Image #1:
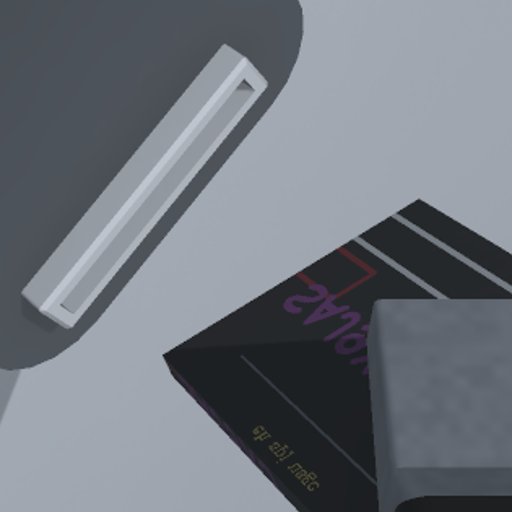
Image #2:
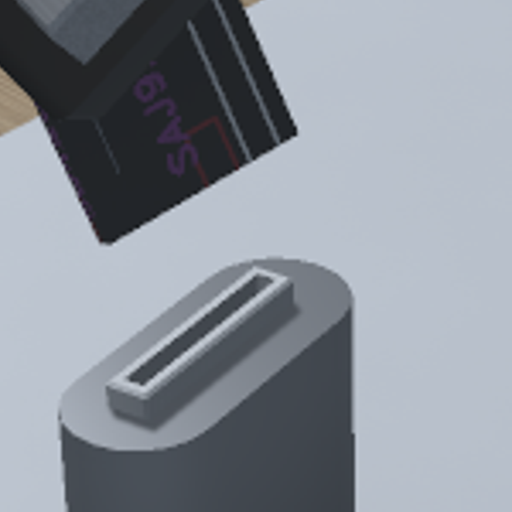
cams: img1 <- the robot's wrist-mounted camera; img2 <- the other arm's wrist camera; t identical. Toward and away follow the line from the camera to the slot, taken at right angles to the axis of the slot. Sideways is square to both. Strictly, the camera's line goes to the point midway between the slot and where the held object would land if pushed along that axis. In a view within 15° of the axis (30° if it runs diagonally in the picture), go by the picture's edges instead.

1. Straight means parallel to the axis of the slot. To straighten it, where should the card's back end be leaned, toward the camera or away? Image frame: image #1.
It should be leaned away from the camera.
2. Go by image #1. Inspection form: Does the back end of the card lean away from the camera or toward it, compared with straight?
The back end leans 26° toward the camera.
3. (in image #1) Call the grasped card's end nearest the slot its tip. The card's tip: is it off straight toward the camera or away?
Away, by 26°.
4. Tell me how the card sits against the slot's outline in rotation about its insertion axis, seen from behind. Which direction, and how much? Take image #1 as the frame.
Clockwise, 22 degrees
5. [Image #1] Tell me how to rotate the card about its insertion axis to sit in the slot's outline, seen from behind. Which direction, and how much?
Counterclockwise, 22 degrees
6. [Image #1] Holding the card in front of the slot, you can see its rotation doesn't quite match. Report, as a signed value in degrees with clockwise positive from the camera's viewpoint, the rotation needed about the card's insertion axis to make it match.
-22 degrees
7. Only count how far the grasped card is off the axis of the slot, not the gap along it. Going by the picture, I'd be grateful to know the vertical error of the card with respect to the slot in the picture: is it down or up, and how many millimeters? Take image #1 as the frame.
Up, 1 mm
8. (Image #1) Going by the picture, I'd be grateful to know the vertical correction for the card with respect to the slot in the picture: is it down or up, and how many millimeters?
Down, 1 mm
